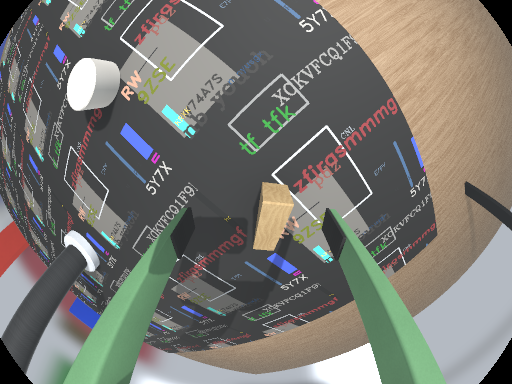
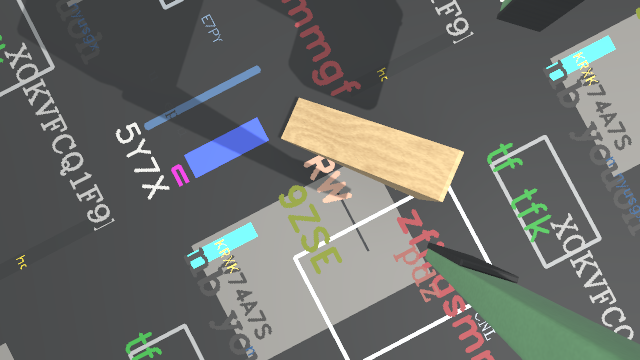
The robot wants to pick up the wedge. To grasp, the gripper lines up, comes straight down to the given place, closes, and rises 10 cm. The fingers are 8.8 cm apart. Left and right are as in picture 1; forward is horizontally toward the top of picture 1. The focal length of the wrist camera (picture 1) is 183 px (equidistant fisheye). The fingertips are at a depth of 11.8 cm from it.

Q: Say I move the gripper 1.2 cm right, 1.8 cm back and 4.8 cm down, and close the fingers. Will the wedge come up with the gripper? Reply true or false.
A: true
